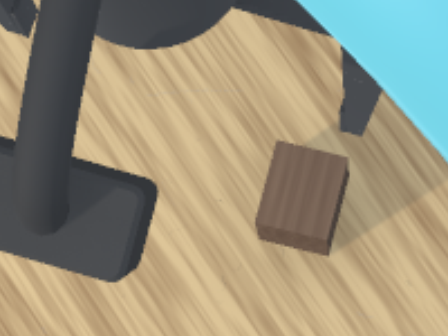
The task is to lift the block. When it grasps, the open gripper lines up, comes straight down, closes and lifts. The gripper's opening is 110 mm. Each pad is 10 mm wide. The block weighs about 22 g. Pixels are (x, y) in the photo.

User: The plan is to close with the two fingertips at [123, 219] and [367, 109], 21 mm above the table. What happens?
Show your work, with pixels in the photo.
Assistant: Way in: clear.
The fingers overlap it by 15 mm from their tips.
They meet a corner or a slope.
That's too steep for friction to hold.
Answer: It slips out as the fingers close.
